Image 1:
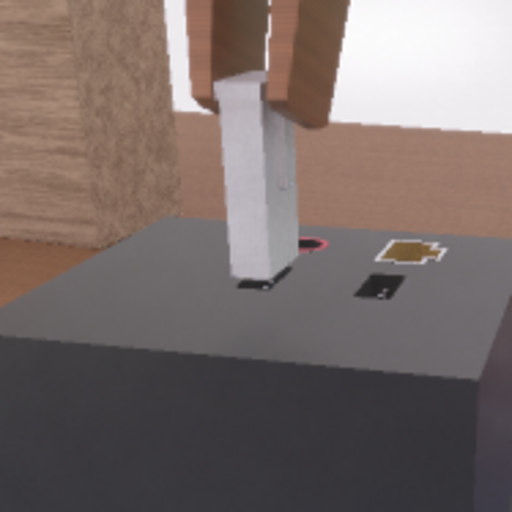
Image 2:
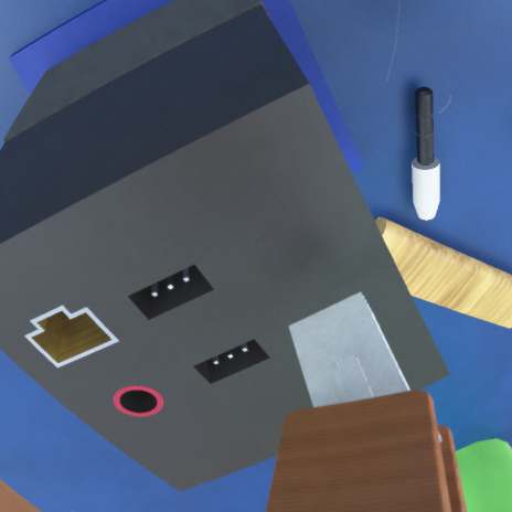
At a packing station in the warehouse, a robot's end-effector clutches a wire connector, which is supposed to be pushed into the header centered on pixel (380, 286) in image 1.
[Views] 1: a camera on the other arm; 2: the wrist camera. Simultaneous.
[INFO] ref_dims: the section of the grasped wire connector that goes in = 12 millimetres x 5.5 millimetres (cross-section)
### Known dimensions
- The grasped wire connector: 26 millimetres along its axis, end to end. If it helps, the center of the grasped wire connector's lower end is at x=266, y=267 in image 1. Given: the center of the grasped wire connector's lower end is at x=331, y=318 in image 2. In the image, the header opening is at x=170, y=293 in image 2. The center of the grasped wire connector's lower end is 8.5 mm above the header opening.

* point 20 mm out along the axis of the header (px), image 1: x=380, y=160
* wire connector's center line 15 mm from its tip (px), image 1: x=260, y=159
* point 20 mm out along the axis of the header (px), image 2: x=177, y=391
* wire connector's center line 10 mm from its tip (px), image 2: x=349, y=366
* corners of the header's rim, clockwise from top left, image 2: x=127, y=296, x=194, y=264, x=214, y=289, x=148, y=319
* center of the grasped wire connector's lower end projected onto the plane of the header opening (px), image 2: x=317, y=283
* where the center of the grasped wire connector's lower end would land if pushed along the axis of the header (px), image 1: x=269, y=324

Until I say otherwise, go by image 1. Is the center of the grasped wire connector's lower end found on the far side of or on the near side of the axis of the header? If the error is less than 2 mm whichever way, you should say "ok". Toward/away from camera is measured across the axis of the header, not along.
near side

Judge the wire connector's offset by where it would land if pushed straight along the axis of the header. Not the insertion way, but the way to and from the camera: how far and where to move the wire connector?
16.7 mm farther from the camera

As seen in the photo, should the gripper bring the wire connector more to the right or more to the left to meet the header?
It should bring it more to the right.

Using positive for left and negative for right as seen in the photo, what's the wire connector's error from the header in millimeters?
+16.9 mm

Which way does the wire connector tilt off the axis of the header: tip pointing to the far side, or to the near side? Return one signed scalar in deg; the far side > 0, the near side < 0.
0.0

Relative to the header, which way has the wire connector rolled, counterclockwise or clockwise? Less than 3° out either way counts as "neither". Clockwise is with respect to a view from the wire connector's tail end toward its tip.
neither
